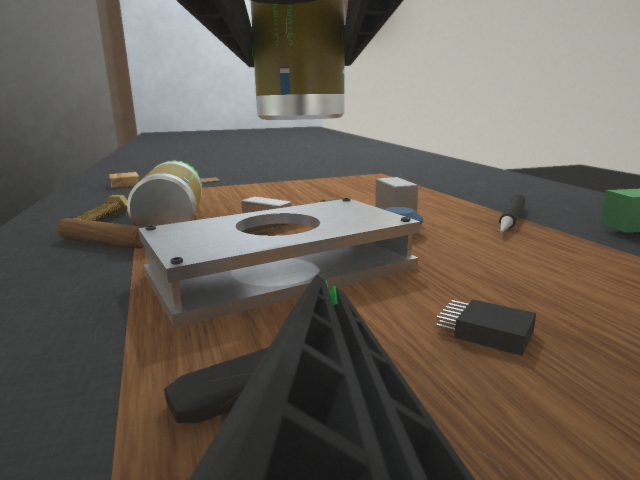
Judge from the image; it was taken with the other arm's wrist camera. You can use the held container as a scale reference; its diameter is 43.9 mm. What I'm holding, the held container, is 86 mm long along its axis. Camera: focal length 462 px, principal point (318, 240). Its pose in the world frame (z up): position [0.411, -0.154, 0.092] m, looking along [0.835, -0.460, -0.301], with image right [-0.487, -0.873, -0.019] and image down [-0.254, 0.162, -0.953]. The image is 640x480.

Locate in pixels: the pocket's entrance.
(278, 223)

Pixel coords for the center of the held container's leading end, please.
(301, 118)

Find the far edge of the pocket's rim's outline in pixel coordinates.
(278, 213)

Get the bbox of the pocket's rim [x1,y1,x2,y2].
[235, 213, 319, 235]

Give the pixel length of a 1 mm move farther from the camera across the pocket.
0.5

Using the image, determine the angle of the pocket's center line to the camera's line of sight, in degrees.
75°

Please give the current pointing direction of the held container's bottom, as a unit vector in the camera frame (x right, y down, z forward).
[0.02, 0.96, 0.29]

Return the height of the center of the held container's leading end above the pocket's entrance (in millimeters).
54.6 mm

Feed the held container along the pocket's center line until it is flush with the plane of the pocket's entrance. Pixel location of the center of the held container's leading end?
(304, 222)

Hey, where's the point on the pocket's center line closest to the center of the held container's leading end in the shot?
(273, 118)

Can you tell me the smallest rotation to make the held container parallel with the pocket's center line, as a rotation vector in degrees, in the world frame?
[0, -1, 0]

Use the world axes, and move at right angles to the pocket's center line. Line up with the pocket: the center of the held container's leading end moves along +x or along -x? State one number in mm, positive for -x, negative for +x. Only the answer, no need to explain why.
-6.2

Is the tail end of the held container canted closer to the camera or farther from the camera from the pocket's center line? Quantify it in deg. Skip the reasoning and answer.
farther, 1°

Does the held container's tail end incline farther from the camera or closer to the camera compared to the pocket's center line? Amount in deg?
farther, 1°

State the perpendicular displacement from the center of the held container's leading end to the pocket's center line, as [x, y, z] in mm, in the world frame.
[6.2, 12.6, 0.0]
